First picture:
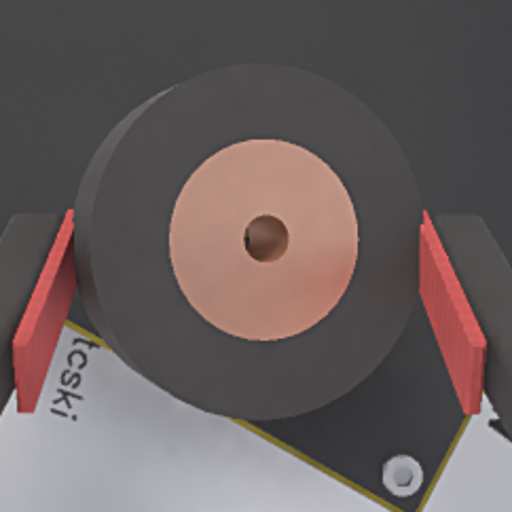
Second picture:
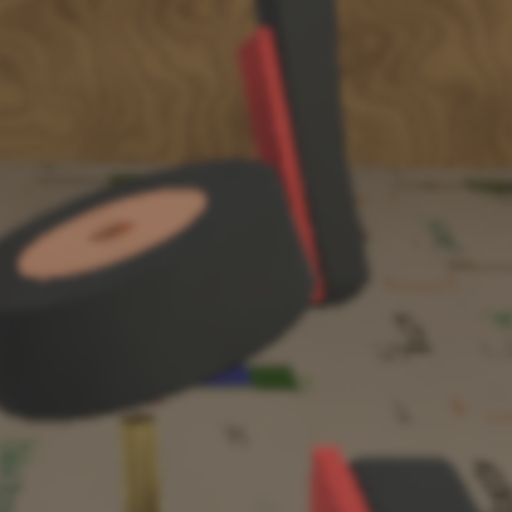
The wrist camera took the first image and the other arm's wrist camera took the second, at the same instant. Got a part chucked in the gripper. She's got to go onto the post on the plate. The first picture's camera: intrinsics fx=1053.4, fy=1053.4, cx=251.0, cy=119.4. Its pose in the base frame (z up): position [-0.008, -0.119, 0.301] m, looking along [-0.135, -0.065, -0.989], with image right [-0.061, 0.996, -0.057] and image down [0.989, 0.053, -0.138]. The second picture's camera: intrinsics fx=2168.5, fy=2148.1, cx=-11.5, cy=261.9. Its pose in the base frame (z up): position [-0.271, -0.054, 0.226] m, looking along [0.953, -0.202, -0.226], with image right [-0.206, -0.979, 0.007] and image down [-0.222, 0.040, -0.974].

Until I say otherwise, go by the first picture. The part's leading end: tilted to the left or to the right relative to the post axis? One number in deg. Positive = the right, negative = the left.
-18
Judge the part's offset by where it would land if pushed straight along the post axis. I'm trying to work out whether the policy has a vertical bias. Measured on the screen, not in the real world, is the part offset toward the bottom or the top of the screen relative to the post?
Bottom
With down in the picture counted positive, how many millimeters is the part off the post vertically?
2.3 mm
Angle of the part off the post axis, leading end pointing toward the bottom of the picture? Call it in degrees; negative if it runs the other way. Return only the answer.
0
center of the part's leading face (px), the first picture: (229, 237)
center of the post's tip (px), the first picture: (253, 220)
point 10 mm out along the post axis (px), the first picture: (254, 220)
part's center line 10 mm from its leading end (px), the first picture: (252, 238)
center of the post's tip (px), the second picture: (137, 418)
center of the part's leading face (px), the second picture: (153, 341)
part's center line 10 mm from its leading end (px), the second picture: (126, 272)
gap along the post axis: 9.4 mm
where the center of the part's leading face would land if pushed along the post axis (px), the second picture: (157, 410)
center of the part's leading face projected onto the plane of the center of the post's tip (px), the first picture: (229, 236)
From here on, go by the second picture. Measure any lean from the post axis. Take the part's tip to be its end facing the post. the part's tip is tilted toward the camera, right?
no
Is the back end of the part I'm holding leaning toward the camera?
Yes.
